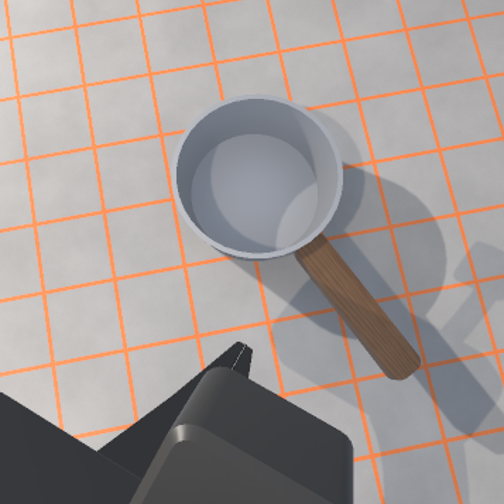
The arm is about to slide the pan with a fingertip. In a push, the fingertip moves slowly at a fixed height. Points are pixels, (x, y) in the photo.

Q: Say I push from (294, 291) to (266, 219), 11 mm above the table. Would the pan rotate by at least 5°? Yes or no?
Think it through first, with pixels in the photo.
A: In the photo, it goes mostly up.
The center of mass is at (262, 196).
The push's line passes through the center of mass.
Pushing up, through the center of mass, slides it with almost no turn.
Answer: No
